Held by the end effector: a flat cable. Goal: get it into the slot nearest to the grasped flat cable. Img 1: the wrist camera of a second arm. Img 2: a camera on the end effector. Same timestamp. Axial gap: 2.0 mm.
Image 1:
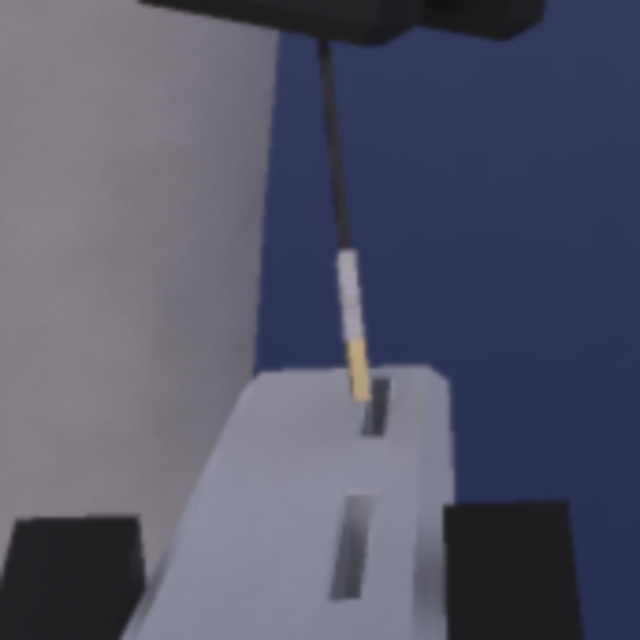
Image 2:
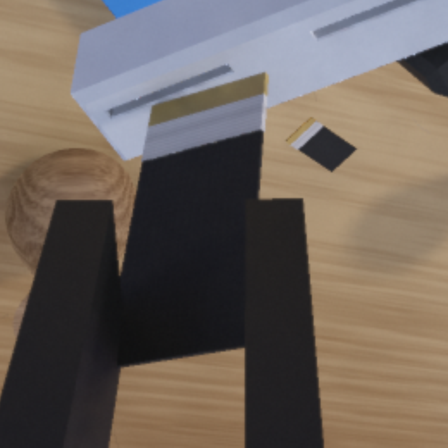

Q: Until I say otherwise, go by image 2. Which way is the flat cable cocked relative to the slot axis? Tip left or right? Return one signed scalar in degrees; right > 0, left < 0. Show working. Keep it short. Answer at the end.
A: Tip at (208, 91)
30 mm back along its center line: (182, 283)
If it were straight, that would be at (210, 265)
The difference has a component of 26.8 px left
At about 7.8 px/mm, that's 26.8 / 7.8 = 3.4 mm
Its tail end leans asin(3.4 / 30) = 7° that way, so its tip points right
So: 7
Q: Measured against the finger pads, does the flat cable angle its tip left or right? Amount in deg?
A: right, 5°
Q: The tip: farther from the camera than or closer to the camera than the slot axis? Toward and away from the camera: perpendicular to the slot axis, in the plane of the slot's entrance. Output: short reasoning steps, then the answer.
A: Image 2: tip at (208, 91), slot at (168, 92)
Image 1: tip at (359, 395), slot at (376, 402)
Let g be the gap along the axis, d the offset away from image 2's camera, and s the offset to the right in image 2
s ≈ 6.3 mm
In image 2 it looks -0.4 mm out along the axis: 0.71 g + 0.7 d - 0.02 s = -0.4
In image 1 it looks 0.5 mm out along the axis: 0.98 g + 0.11 d - 0.18 s = 0.5
Solving: g = 1.9 mm, d = -2.4 mm
So: closer
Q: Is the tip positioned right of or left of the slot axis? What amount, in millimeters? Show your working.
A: Tip at (208, 91), slot at (168, 92)
Gap along the axis ≈ 2.0 mm
Pushed straight in, it lands at (208, 81)
Its miss has a component of 40.0 px right
Scale that way ≈ 6.32 px/mm
Offset = 40.0 / 6.32 = 6.3 mm
So: right, 6.3 mm
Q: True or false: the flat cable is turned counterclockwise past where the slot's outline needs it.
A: True
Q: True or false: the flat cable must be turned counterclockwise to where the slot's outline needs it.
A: False
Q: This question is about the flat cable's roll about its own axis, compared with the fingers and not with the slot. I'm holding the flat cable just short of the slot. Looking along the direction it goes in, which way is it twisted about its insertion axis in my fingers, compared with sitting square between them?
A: Counterclockwise
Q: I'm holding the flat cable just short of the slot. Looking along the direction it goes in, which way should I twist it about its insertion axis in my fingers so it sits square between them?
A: Clockwise
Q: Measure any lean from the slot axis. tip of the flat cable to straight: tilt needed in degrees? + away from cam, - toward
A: +8°
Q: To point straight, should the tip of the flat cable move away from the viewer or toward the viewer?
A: away
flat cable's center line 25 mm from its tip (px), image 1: (324, 57)
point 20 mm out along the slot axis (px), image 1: (364, 138)
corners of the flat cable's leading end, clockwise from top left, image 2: (151, 105), (265, 71), (268, 75), (155, 109)
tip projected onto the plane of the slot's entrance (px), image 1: (360, 423)
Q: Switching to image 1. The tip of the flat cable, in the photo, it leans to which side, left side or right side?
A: right
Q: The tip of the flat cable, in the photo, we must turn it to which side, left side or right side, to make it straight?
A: left
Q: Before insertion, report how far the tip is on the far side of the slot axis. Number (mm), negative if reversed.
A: -6.6
